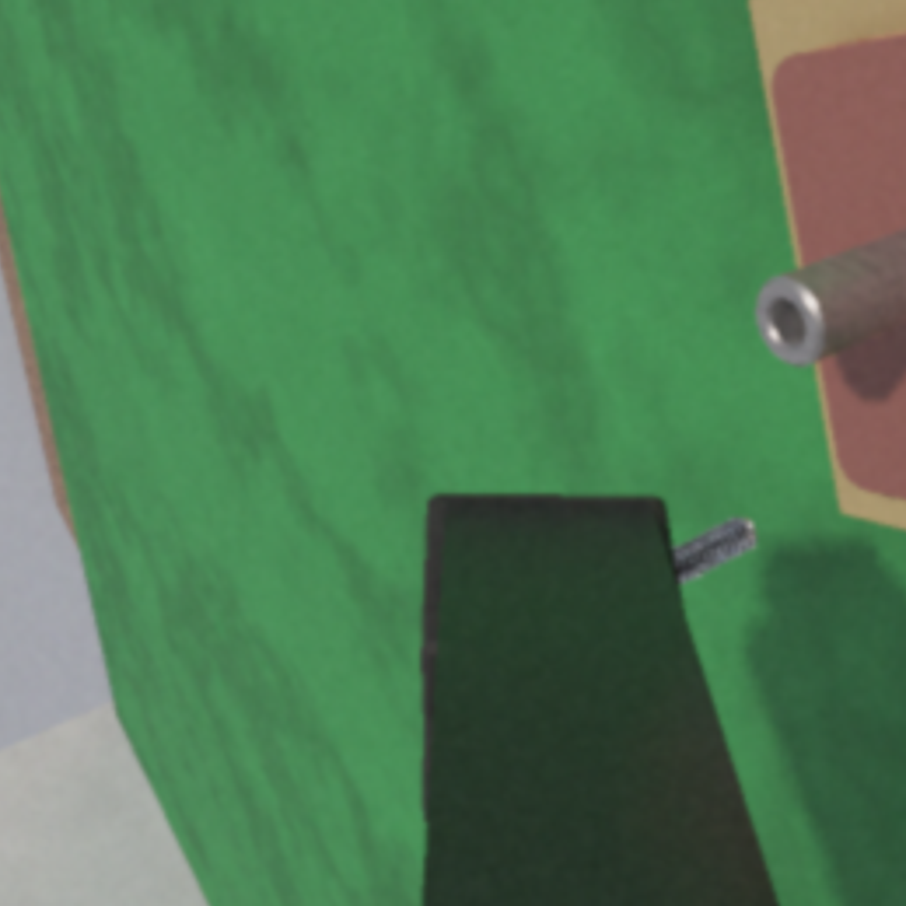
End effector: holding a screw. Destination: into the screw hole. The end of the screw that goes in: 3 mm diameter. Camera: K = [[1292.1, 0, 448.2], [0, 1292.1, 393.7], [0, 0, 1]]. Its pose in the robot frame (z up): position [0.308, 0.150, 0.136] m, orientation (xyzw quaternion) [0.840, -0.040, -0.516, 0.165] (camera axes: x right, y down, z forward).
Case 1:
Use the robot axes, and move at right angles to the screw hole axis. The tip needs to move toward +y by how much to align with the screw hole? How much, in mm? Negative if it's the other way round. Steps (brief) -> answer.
Move toward the bottom of the picture ≈ -14.0 mm, along [0.39, -0.92, 0.00]
Move further from the camera ≈ -13.4 mm, along [-0.92, -0.39, 0.00]
y: -14.0 × -0.92 + -13.4 × -0.39 = 18.1 mm
So: 18.1
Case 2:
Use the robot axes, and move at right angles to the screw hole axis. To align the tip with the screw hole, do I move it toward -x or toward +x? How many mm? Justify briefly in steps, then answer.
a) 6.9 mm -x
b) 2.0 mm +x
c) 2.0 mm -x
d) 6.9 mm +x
Move toward the bottom of the picture ≈ -14.0 mm, along [0.39, -0.92, 0.00]
Move further from the camera ≈ -13.4 mm, along [-0.92, -0.39, 0.00]
x: -14.0 × 0.39 + -13.4 × -0.92 = 6.9 mm
So: d
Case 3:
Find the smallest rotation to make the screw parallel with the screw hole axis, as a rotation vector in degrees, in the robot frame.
[1, -4, 0]
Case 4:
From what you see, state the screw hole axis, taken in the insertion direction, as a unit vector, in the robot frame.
[0.00, 0.00, -1.00]
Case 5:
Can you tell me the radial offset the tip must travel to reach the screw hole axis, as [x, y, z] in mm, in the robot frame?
[6.9, 18.1, 0.0]
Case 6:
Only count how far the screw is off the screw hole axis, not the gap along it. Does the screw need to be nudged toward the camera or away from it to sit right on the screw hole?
Toward it
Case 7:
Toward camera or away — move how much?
13.4 mm toward the camera.
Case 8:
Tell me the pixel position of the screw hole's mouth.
(785, 323)
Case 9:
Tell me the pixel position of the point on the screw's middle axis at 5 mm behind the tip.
(702, 553)
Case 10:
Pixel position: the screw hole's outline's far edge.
(771, 331)
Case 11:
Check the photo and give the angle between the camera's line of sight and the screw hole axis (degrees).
51
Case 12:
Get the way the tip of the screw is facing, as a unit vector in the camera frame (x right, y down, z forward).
[0.82, -0.31, 0.48]
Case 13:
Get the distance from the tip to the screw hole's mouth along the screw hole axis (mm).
2.5
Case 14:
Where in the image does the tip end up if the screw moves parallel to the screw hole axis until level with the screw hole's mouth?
(766, 521)
